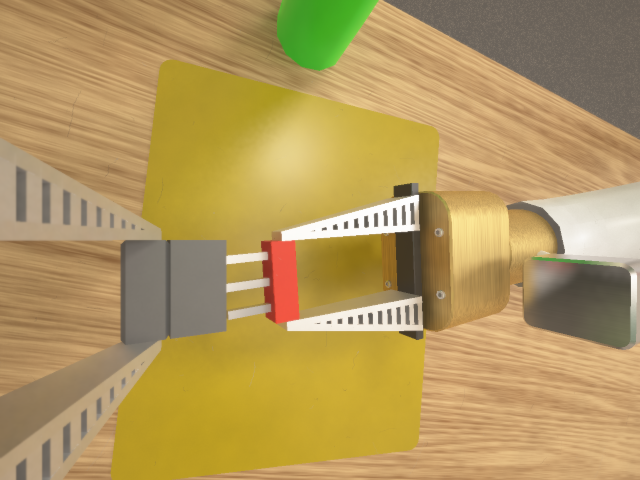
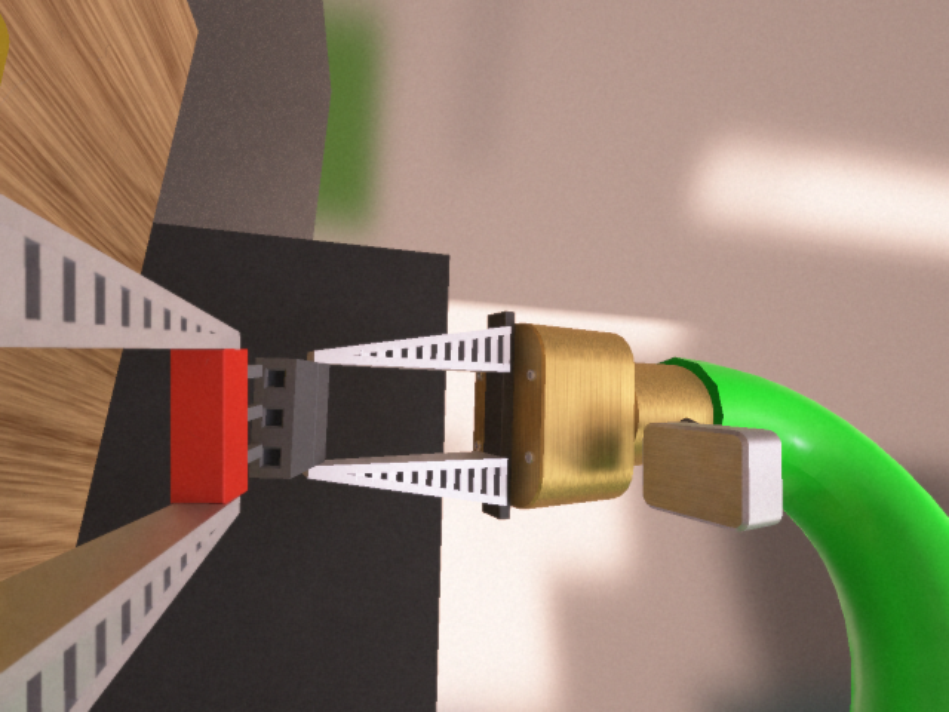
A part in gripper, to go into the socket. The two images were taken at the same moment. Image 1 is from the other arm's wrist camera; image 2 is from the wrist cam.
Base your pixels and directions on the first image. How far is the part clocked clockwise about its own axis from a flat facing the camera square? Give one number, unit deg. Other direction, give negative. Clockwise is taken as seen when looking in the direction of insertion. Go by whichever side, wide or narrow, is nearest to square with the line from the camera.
-11

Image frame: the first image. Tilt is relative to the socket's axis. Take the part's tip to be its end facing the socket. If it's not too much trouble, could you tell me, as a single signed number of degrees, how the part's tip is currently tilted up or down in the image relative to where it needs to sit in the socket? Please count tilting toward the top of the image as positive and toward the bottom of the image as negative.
-4°

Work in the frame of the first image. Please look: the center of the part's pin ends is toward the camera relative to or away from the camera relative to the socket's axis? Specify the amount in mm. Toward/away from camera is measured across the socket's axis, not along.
4.4 mm away

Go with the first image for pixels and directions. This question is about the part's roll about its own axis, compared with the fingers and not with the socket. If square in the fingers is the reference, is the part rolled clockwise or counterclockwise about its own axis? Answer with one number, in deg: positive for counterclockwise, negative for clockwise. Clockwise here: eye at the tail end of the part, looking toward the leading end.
0

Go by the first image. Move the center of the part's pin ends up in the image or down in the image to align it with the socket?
Up

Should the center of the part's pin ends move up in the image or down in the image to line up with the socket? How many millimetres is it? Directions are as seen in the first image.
1.6 mm up

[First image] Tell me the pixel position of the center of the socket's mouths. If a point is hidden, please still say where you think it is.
[222, 283]

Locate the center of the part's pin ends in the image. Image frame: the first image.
[225, 287]

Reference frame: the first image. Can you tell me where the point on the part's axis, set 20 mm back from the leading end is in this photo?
[268, 281]

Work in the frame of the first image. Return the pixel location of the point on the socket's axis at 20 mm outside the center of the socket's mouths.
[267, 280]

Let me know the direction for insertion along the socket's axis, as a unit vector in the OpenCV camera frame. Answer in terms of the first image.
[-0.86, 0.00, -0.50]

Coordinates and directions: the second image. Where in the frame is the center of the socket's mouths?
[272, 417]

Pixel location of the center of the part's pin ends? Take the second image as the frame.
[256, 410]

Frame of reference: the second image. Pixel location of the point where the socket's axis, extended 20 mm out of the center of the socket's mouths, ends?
[242, 422]

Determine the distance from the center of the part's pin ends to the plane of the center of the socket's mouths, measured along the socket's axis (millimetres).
2.3

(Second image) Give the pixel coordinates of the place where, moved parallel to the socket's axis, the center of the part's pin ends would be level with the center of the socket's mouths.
[259, 410]

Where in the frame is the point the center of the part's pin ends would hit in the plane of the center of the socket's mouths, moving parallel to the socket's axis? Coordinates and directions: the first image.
[220, 287]
